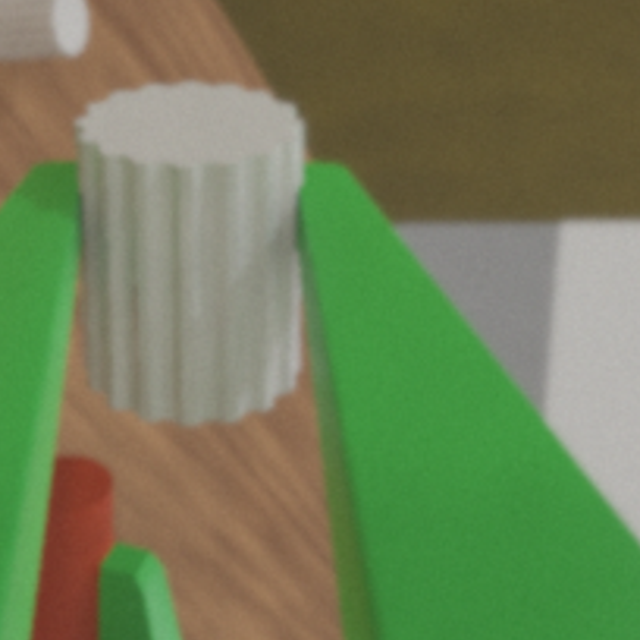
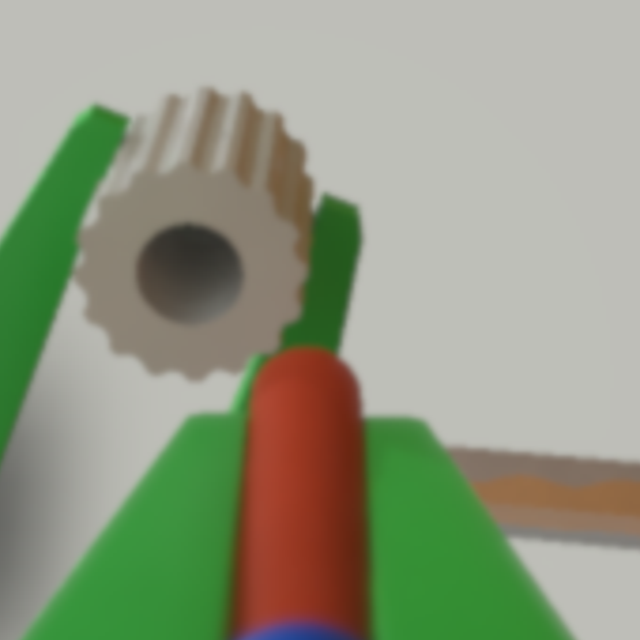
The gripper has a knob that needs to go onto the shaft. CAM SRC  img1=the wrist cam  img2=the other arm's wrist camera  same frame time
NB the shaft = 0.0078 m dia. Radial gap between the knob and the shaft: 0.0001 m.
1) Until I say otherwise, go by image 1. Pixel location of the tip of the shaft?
[65, 482]
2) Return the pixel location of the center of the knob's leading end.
[191, 366]
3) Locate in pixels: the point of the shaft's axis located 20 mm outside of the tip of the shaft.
[60, 263]
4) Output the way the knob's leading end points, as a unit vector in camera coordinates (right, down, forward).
[0.01, 0.94, 0.33]
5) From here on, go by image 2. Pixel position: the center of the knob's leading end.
[189, 274]
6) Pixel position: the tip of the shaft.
[306, 398]
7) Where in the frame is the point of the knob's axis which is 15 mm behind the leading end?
[205, 209]
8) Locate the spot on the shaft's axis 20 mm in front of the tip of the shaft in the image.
[308, 298]
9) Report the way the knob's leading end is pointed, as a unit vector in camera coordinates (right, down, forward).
[-0.05, 0.40, -0.92]
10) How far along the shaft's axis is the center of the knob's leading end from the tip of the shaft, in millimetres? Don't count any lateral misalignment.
9.7 mm
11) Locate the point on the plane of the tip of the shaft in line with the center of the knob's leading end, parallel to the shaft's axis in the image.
[180, 322]
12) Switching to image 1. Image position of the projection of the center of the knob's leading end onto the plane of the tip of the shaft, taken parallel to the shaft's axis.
[190, 469]
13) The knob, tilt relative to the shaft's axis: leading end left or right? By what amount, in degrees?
right, 1°
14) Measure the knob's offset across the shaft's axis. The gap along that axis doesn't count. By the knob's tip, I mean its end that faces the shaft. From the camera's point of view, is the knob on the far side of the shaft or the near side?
The far side
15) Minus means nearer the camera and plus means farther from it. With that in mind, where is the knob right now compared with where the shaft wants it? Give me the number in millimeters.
+1.5 mm
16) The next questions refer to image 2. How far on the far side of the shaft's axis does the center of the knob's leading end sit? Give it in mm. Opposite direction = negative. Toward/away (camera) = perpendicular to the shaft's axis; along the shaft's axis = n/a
-4.7
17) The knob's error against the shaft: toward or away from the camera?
Toward
